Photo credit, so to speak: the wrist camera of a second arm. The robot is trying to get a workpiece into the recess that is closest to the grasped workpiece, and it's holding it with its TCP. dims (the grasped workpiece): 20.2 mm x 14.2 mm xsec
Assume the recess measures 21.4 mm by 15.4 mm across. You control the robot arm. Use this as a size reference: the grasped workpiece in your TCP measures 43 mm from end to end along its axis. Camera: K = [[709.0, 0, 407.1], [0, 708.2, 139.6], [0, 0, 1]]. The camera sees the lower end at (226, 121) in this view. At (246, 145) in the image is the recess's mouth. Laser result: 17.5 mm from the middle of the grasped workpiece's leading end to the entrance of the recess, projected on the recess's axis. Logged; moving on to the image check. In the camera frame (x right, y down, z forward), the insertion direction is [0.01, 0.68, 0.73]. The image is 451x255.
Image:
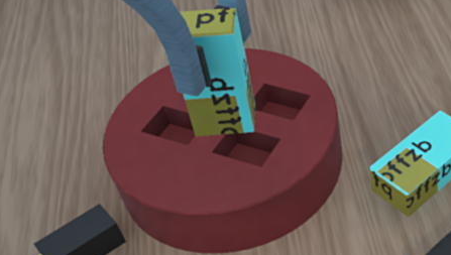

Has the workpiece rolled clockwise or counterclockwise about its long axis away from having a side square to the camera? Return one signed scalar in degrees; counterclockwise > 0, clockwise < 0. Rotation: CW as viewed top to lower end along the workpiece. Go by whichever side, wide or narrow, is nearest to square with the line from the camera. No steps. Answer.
-12.2

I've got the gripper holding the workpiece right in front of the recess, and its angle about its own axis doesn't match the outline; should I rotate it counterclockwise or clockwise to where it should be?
Rotate it 27.8° clockwise.

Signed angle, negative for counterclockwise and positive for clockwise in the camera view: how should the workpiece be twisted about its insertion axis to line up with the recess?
27.8°

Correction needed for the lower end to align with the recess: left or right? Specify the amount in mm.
4.7 mm right

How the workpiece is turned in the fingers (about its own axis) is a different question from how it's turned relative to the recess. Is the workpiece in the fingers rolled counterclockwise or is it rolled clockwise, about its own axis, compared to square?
counterclockwise

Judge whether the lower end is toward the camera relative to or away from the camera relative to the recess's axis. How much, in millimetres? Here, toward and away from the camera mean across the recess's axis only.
3.0 mm toward

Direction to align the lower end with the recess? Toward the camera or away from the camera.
away

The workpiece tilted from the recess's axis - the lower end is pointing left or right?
left

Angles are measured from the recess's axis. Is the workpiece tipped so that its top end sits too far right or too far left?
right

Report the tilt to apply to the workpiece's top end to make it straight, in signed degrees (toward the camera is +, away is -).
+2.3°
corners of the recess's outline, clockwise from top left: (232, 125), (281, 138), (261, 167), (211, 152)
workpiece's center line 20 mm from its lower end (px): (215, 78)
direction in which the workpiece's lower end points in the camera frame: [0.00, 0.72, 0.70]
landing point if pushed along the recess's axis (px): (235, 154)
